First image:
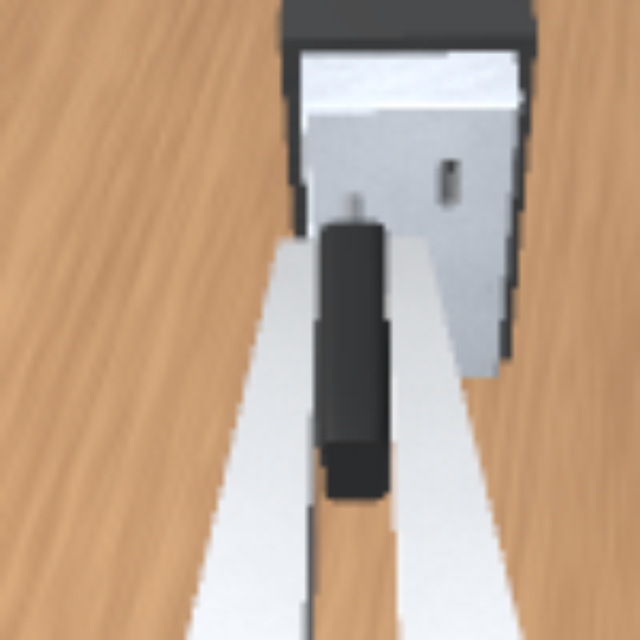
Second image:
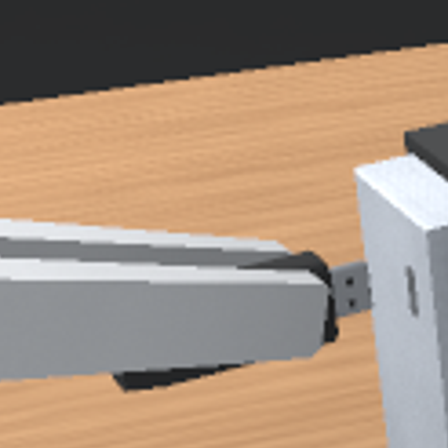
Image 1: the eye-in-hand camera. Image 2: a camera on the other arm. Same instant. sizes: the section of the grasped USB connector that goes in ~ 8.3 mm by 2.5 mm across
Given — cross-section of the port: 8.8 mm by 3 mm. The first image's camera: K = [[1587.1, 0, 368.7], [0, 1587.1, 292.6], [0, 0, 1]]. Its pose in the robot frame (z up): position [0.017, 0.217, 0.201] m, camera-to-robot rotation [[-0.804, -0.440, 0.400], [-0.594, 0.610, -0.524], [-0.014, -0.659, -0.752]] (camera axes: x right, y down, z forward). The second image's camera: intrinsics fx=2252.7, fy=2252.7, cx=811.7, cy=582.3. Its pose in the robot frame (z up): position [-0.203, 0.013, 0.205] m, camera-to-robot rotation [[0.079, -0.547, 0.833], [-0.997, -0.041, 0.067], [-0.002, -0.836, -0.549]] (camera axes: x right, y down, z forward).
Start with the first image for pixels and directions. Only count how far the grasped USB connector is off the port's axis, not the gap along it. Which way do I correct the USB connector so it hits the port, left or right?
right
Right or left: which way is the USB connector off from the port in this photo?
It's off to the left.
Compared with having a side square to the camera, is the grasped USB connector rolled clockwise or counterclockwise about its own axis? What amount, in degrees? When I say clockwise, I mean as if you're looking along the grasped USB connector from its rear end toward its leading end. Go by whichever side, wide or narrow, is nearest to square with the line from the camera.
Unclear from this view: probably between 28.0 degrees clockwise and 5.0 degrees counterclockwise. I'd look again from closer, or from another side.
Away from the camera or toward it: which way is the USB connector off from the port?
away
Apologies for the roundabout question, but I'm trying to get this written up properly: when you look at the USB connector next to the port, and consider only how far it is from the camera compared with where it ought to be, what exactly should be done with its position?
Move it closer to the camera
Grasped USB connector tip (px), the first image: [352, 214]
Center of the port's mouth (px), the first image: [449, 183]
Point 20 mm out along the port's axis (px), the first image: [458, 301]
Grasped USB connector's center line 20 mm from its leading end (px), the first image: [354, 334]
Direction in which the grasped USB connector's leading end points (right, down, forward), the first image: [-0.02, -0.75, 0.66]
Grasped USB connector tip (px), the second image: [367, 284]
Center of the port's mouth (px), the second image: [412, 292]
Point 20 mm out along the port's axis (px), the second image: [285, 325]
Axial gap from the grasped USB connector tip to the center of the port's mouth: 2.1 mm
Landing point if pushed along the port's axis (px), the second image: [380, 281]
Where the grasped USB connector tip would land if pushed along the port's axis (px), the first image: [352, 202]
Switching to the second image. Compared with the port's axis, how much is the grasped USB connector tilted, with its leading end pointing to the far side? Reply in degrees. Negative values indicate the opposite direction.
0.0
